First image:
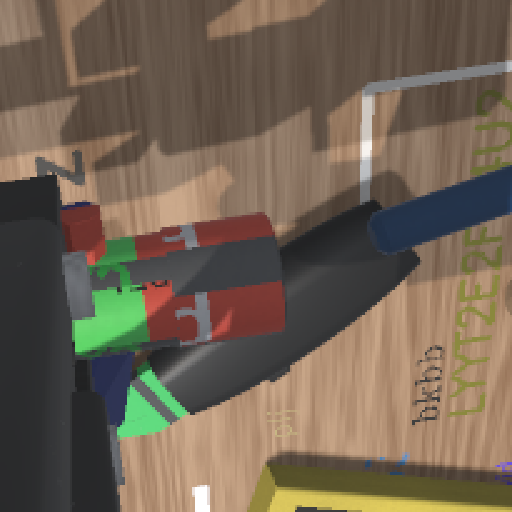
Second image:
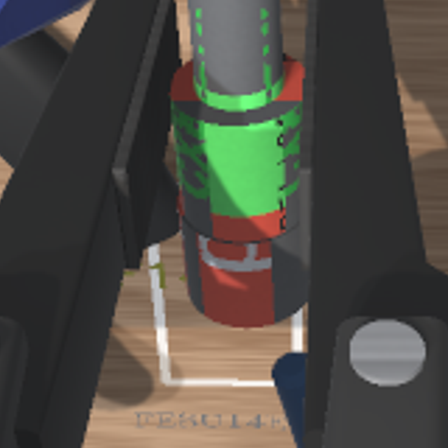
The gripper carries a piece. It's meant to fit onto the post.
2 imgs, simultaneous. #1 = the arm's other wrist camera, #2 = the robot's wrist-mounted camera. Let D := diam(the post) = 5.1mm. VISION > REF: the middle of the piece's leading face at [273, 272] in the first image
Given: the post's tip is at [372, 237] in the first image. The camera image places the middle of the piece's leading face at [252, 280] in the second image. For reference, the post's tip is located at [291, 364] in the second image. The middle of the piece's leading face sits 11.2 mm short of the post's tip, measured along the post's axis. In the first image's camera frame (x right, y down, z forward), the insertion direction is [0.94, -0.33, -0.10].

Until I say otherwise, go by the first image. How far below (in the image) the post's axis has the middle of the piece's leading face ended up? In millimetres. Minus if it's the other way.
0.1
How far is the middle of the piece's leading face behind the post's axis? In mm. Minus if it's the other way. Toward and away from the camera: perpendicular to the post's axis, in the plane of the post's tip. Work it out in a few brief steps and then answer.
The first image: leading end at [273, 272], post at [372, 237]
The second image: leading end at [252, 280], post at [291, 364]
Let g be the gap along the axis, d the offset away from the first image's camera, and s the offset downward in the first image
s ≈ 0.1 mm
In the first image it looks 11.8 mm out along the axis: 0.98 g + 0.22 d = 11.8
In the second image it looks 10.0 mm out along the axis: 0.62 g + 0.75 d - 0.22 s = 10.0
Solving: g = 11.1 mm, d = 4.2 mm
=> 4.2
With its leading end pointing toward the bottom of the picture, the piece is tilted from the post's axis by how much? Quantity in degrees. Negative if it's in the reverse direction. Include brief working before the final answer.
Leading end at [273, 272]
20 mm back along its center line: [105, 298]
If it were straight, that would be at [113, 327]
The difference has a component of 30.6 px toward the top of the picture
At about 8.34 px/mm, that's 30.6 / 8.34 = 3.7 mm
Its back end leans asin(3.7 / 20) = 11° that way, so its leading end points toward the bottom of the picture
=> 11
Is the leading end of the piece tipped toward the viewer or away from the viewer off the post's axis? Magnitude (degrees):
2° away
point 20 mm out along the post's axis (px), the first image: [203, 295]
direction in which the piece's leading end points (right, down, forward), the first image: [0.99, -0.15, -0.08]
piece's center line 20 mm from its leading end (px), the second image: [243, 139]
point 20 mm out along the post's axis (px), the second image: [252, 247]
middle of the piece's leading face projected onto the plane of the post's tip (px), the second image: [273, 342]
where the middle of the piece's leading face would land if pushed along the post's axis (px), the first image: [365, 240]
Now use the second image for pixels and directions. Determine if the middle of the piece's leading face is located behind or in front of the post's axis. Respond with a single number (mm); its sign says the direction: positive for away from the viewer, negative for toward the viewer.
3.9
